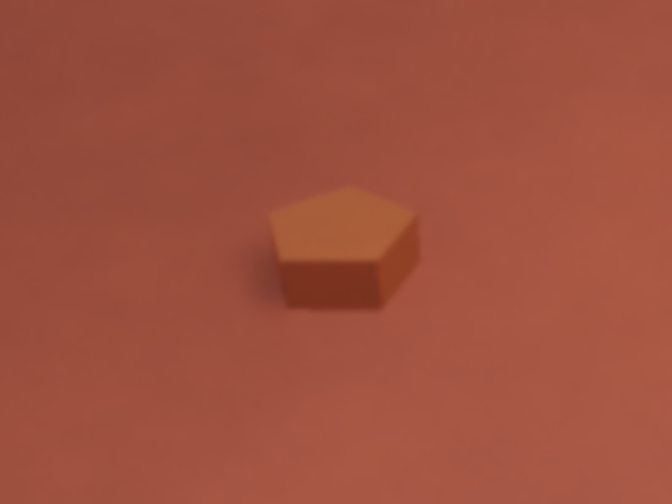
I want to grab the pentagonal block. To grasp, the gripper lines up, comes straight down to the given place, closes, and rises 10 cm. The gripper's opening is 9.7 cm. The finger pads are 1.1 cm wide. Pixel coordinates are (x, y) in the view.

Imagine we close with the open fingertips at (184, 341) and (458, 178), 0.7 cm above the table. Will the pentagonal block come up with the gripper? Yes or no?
Yes
